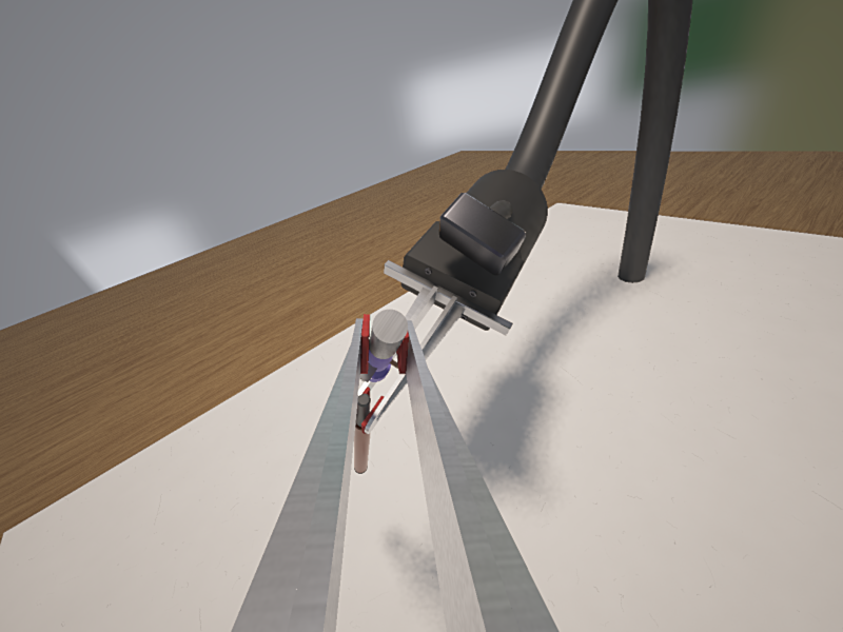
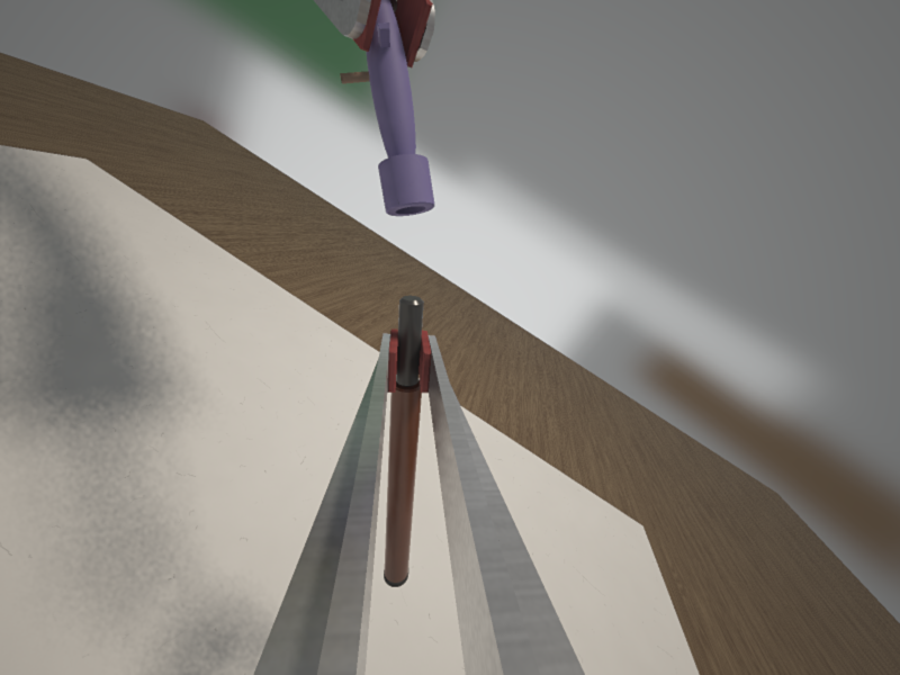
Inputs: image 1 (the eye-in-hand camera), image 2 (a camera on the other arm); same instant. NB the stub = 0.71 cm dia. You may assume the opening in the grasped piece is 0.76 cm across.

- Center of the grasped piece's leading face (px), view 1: (374, 368)
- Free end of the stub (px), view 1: (363, 399)
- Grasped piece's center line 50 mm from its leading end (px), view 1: (384, 341)
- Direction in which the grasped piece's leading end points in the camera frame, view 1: [-0.19, 0.31, 0.93]
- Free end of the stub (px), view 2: (411, 298)
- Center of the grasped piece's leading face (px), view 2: (410, 210)
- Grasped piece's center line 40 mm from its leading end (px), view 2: (381, 31)
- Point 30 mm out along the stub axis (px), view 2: (418, 184)
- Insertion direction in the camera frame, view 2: [-0.10, 0.92, 0.39]
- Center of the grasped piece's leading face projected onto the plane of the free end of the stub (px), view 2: (406, 303)
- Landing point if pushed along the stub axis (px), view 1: (372, 392)
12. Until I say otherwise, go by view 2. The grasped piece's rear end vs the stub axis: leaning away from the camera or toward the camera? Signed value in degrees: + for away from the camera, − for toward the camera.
16
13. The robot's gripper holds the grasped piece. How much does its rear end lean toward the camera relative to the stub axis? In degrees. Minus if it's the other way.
-16
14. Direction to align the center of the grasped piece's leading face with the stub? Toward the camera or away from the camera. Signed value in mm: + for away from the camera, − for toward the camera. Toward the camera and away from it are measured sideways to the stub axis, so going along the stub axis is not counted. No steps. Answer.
5
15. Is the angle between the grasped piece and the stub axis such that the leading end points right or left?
Right
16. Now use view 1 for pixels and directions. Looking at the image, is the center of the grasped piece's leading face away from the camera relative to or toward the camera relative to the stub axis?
Away
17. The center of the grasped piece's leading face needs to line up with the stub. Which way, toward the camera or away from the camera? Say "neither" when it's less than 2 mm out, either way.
Toward
